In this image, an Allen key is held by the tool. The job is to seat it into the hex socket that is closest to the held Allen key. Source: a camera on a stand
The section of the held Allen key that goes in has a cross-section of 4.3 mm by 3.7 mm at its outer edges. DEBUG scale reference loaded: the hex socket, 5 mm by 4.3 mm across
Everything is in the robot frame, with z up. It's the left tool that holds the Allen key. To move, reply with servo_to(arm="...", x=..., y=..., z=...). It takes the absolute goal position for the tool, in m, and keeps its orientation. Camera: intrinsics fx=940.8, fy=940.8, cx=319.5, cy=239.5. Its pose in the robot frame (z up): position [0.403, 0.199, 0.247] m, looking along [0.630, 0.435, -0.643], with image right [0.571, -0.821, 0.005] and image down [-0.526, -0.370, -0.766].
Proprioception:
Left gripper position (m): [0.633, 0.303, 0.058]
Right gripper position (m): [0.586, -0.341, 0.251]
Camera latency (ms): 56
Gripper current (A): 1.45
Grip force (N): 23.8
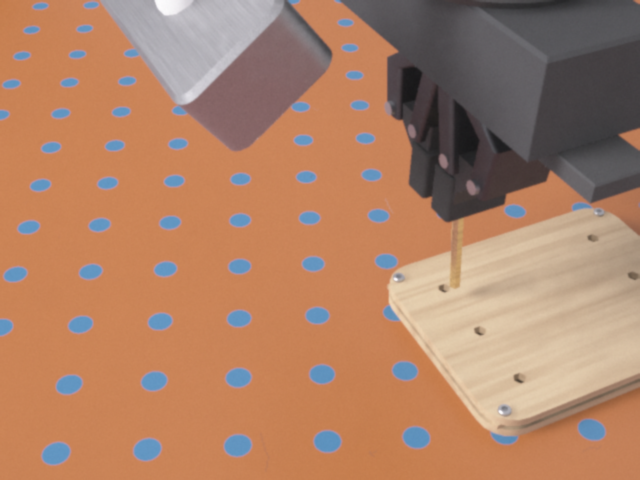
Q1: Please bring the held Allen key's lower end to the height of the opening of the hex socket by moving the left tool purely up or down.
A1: servo_to(arm="left", x=0.633, y=0.303, z=0.052)
